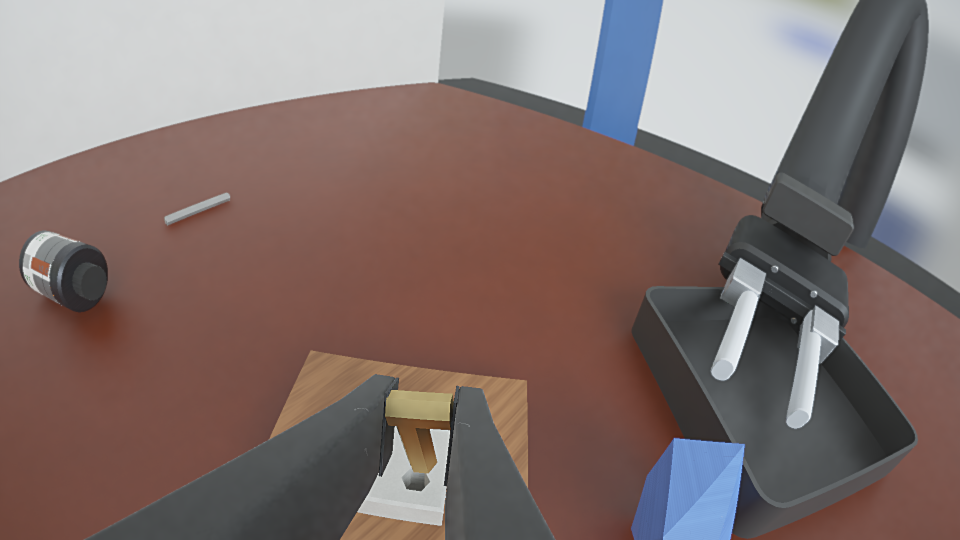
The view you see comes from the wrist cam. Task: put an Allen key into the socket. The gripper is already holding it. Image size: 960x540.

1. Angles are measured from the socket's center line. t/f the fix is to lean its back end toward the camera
false
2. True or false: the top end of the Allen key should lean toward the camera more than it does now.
False
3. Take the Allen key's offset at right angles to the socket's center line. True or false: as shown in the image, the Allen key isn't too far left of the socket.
True
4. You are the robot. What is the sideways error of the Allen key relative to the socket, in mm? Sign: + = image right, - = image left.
+2 mm
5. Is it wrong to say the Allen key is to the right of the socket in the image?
No
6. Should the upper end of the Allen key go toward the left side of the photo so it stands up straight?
No
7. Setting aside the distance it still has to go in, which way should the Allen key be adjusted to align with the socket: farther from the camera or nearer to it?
Farther
